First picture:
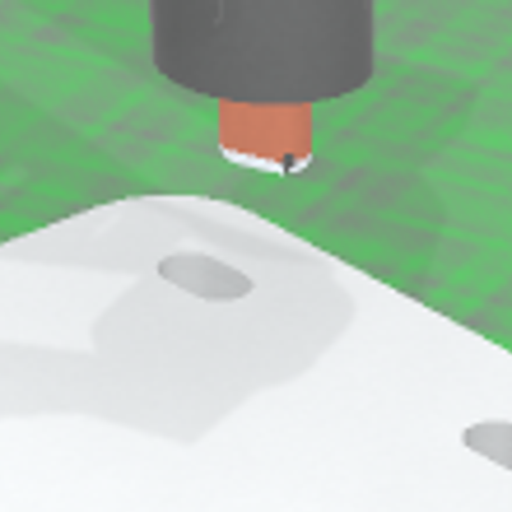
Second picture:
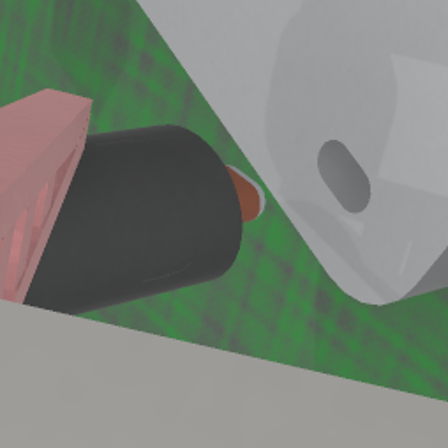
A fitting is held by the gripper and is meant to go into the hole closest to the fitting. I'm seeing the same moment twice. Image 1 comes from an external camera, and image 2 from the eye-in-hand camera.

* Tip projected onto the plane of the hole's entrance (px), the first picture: [267, 275]
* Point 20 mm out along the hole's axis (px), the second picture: [195, 202]

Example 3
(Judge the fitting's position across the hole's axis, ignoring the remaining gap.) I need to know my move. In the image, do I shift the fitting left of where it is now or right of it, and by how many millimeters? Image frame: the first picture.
Left of it, 4.7 mm

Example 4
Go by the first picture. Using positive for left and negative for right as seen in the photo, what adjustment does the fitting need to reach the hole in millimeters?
+4.7 mm

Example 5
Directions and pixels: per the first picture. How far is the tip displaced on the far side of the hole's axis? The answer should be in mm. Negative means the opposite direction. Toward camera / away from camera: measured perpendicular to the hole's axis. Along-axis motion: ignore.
0.2
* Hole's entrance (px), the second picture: [343, 176]
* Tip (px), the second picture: [242, 191]
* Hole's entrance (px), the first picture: [205, 276]
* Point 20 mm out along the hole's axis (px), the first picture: [201, 35]

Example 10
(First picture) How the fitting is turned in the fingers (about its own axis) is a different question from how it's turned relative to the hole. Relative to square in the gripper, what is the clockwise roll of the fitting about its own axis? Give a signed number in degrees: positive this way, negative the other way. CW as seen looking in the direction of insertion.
1.8
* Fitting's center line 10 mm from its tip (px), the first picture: [262, 35]
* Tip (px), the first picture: [266, 158]
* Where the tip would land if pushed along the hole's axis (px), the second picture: [312, 179]

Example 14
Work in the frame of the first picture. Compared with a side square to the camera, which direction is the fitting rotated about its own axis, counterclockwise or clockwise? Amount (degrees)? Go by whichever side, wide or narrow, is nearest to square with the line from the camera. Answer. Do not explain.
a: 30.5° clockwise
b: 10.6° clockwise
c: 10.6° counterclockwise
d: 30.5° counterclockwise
a
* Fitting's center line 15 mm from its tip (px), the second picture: [125, 214]

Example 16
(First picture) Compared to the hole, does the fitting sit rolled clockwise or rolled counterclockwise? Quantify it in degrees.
19.0° counterclockwise

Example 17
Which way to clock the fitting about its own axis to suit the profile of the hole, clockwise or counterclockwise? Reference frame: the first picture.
Clockwise
